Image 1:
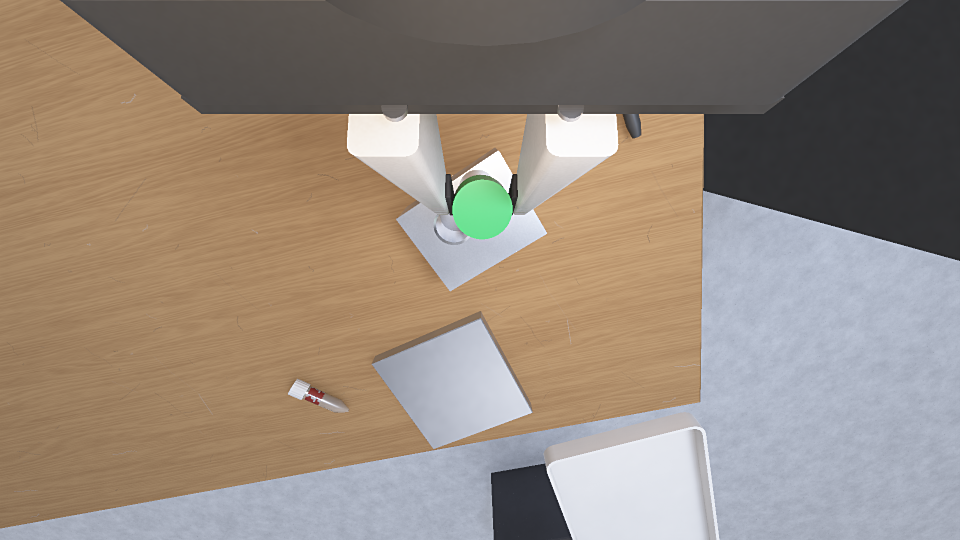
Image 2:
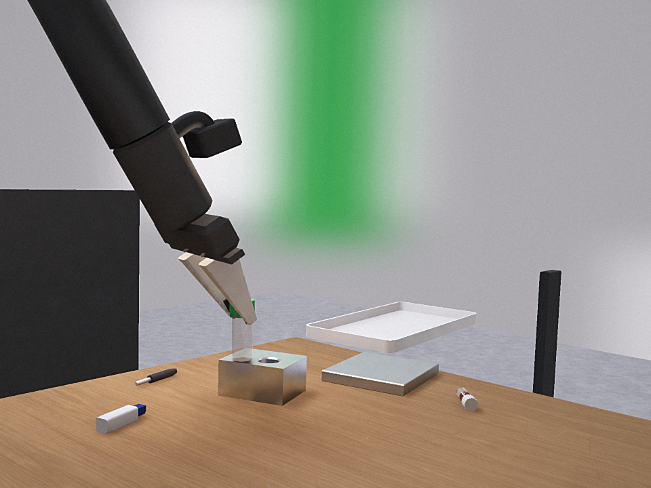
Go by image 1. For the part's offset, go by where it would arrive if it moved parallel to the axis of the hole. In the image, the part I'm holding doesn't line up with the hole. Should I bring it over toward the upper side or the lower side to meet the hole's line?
lower
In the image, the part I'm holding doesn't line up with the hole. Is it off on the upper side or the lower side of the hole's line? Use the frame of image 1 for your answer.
upper
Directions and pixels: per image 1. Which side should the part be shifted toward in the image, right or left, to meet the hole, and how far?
Left, 13 mm
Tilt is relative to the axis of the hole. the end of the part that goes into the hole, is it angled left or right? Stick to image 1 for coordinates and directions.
left
